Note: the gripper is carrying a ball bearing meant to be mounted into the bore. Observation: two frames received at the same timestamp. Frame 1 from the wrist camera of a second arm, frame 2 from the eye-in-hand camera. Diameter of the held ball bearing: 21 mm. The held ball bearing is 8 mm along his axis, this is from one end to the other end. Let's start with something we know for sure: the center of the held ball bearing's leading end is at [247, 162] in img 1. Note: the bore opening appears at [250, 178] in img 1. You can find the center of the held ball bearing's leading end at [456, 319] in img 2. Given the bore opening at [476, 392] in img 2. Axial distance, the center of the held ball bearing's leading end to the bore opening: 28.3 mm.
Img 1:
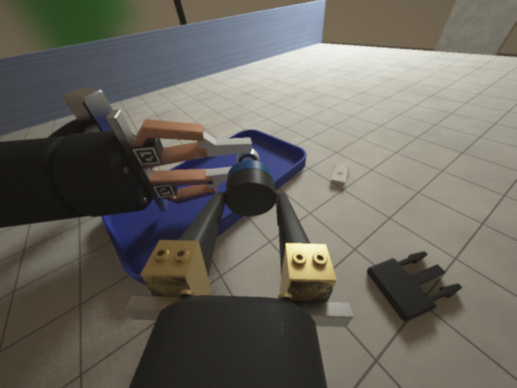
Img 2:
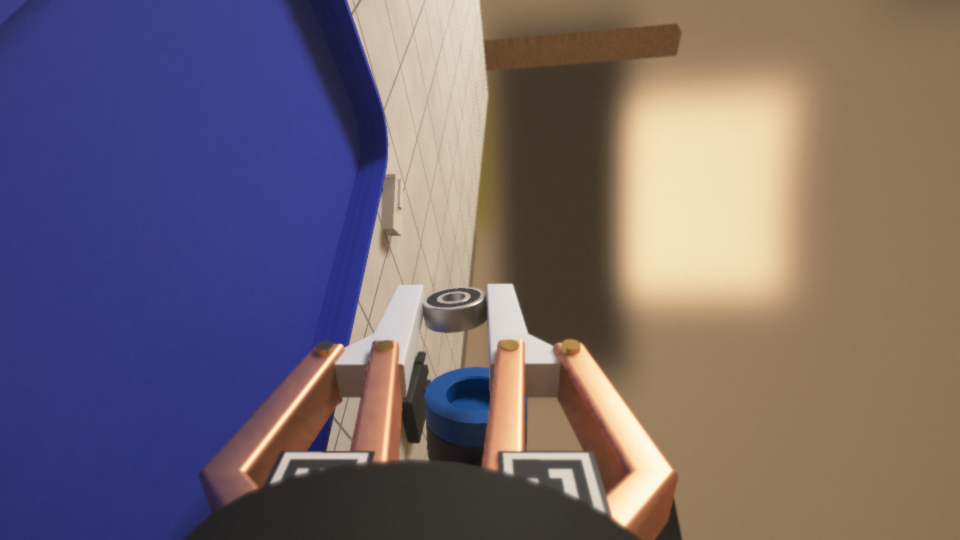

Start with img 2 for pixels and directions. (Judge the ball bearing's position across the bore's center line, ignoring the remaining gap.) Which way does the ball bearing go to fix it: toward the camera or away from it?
Away from the camera, 1 mm.
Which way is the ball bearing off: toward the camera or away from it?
Toward the camera, 1 mm.
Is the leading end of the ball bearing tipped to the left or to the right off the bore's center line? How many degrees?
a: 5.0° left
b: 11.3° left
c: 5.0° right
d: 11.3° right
c
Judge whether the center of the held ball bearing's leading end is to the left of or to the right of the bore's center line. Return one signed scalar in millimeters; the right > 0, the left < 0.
-6
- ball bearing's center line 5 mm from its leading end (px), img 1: [247, 159]
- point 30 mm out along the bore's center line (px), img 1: [249, 155]
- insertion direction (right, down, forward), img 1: [0.05, 0.73, -0.68]
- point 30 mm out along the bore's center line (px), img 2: [475, 312]
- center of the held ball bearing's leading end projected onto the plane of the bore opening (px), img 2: [458, 394]
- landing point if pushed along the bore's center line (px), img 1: [248, 184]
